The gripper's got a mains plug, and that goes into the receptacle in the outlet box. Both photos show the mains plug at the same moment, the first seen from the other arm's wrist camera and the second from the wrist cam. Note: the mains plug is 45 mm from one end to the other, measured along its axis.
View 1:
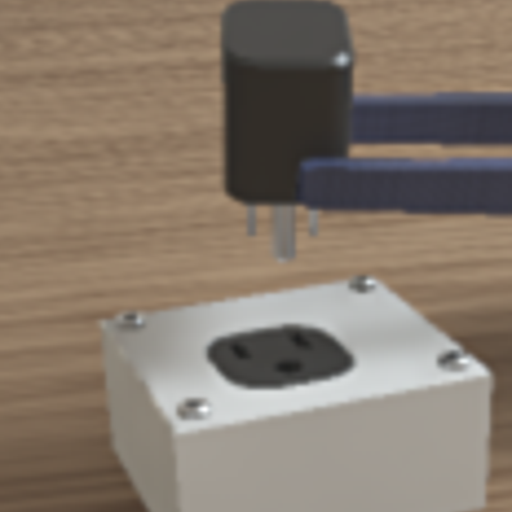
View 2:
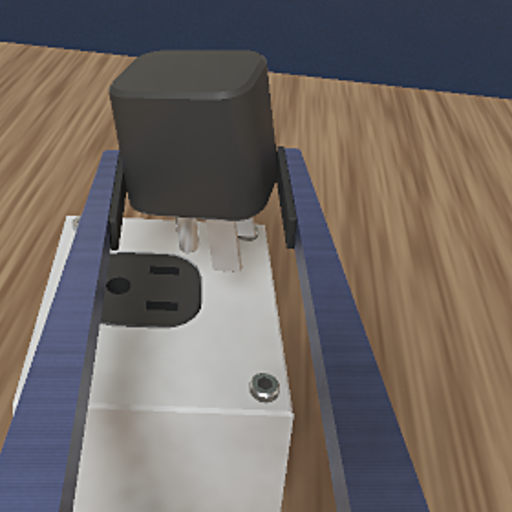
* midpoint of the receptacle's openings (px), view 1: (279, 355)
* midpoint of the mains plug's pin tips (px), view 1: (282, 242)
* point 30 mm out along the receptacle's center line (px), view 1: (273, 211)
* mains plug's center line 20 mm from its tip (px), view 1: (284, 153)
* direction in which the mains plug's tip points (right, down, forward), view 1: [-0.03, 0.77, 0.64]
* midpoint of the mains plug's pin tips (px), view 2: (213, 250)
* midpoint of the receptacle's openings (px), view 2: (142, 286)
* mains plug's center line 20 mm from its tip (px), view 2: (202, 174)
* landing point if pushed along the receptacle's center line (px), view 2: (209, 311)
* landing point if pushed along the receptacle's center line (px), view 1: (285, 320)
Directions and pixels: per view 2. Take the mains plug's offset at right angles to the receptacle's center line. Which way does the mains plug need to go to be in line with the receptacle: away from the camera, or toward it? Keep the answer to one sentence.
It needs to go away from the camera.
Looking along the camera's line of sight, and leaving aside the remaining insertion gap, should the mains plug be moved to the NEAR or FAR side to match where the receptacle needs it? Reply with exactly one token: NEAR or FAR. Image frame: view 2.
FAR
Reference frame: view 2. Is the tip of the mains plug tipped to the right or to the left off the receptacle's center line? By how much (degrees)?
right, 10.9°
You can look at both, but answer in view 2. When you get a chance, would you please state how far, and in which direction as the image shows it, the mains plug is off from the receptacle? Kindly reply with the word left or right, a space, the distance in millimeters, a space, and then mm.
right 16.5 mm
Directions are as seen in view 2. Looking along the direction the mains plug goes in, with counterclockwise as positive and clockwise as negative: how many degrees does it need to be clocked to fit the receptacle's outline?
18.3°
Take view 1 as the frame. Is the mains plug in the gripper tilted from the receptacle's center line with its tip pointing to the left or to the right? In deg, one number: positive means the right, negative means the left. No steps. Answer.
-2.4
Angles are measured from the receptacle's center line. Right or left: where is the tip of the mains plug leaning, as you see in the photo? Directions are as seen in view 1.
left
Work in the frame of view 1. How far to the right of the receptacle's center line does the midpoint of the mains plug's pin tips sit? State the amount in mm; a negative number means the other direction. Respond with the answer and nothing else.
1.6
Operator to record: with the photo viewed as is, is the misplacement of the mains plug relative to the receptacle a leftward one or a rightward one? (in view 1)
Rightward
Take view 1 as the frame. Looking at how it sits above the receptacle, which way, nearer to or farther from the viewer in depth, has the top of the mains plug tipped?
Toward the viewer
